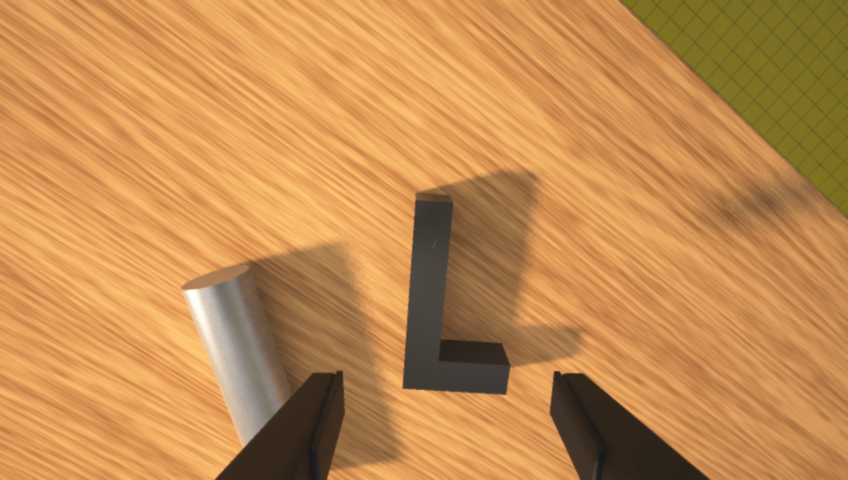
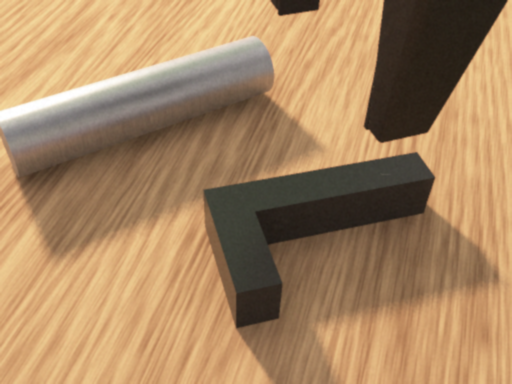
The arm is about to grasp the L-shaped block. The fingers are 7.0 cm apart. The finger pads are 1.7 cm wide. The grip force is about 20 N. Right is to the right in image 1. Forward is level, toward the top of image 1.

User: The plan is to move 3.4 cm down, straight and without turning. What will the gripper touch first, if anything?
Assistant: Nothing

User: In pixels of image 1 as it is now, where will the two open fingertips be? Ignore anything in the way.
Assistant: (358, 341) and (525, 342)

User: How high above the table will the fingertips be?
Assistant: 5.5 cm

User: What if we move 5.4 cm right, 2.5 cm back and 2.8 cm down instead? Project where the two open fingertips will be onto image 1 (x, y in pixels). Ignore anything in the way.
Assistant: (488, 401) and (653, 401)

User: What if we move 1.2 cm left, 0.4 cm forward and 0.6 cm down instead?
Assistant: (310, 370) and (511, 371)

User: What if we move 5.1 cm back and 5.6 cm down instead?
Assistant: (369, 409) and (508, 409)

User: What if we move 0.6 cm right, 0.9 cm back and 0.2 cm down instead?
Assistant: (363, 410) and (564, 410)
